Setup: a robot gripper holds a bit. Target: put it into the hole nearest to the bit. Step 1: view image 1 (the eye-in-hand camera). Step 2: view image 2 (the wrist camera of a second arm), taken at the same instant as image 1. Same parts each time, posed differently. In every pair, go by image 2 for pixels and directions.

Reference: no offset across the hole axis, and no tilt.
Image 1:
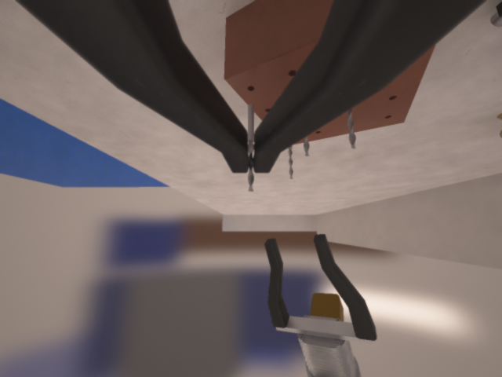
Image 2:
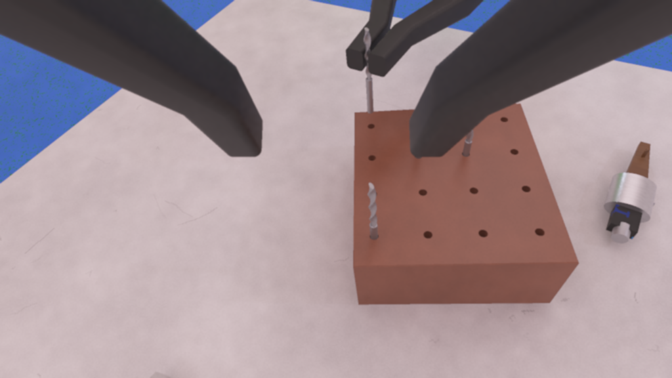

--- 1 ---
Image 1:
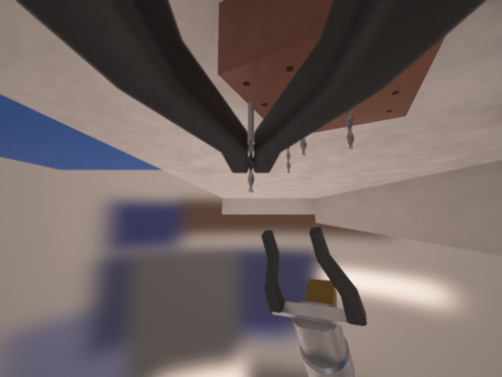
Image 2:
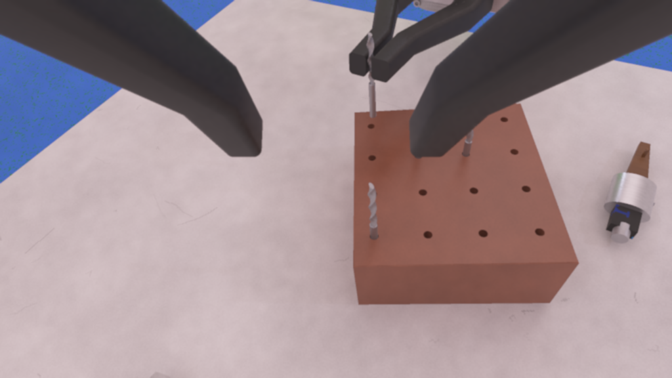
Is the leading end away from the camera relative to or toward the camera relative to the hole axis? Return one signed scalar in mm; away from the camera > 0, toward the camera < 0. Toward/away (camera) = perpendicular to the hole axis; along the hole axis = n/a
-2.9

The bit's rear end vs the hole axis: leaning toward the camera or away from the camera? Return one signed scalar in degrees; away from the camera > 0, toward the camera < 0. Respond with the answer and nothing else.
0

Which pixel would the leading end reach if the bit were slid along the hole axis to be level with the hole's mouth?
(373, 129)

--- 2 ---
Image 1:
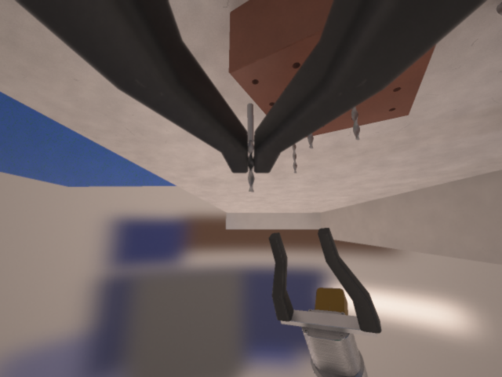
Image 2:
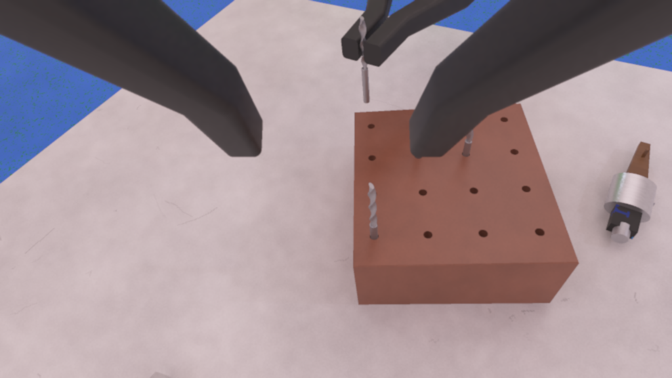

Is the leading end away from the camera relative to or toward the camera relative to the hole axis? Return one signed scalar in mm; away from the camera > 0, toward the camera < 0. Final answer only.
2.8

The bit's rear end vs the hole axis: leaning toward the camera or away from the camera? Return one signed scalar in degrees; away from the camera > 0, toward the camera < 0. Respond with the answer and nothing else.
-1

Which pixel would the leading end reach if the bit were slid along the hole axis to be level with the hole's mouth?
(367, 123)

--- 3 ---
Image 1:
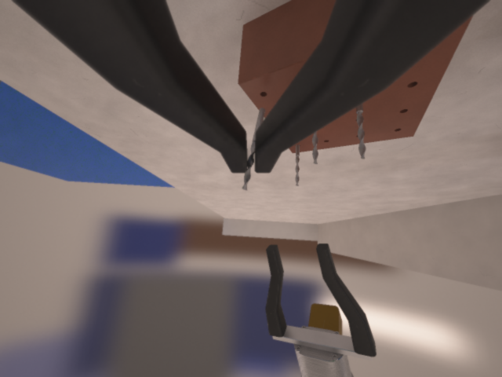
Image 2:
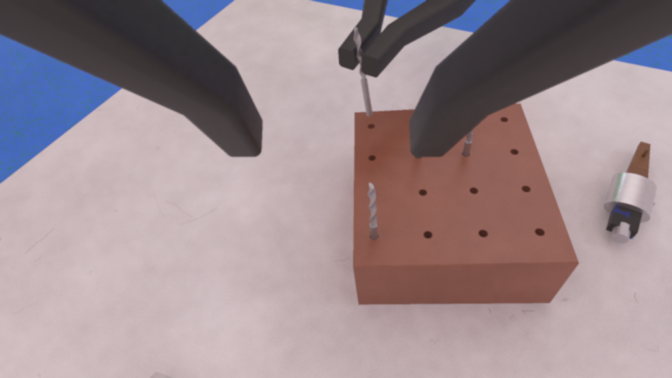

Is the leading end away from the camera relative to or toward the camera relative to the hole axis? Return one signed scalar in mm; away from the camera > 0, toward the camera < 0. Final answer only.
-0.9

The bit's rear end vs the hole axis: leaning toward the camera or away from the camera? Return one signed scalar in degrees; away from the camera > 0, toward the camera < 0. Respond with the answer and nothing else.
7

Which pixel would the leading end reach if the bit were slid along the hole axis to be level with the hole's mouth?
(370, 127)
